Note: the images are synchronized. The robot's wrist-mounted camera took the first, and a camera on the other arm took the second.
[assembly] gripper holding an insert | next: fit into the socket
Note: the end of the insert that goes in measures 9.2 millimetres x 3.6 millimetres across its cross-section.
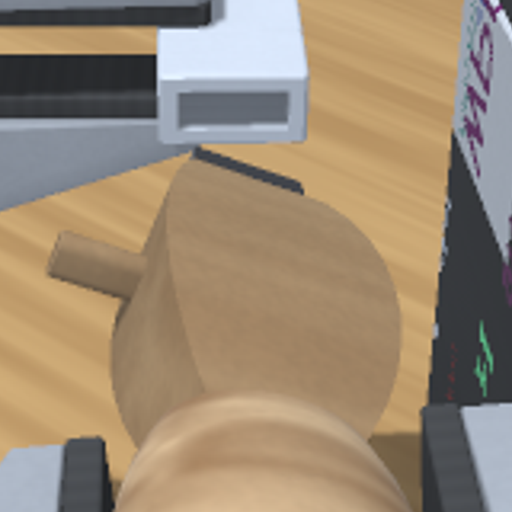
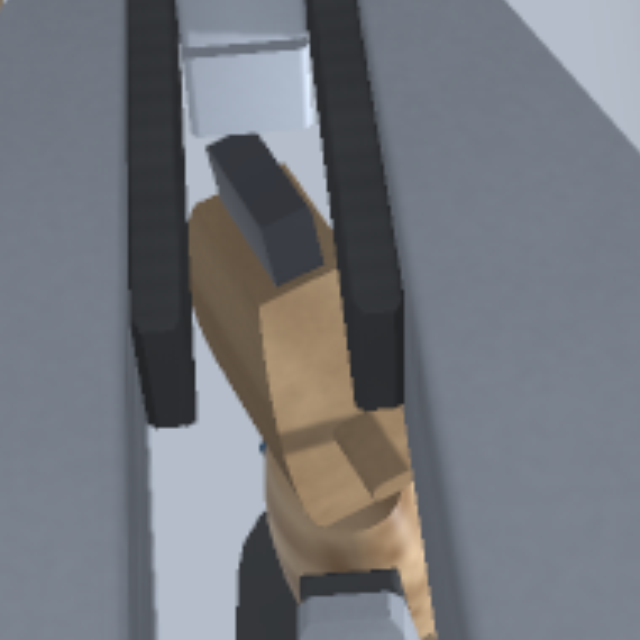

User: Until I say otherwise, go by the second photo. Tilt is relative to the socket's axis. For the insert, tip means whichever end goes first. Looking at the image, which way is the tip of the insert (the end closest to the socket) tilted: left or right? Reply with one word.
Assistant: left
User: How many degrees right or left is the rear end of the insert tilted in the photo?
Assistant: 7° right.
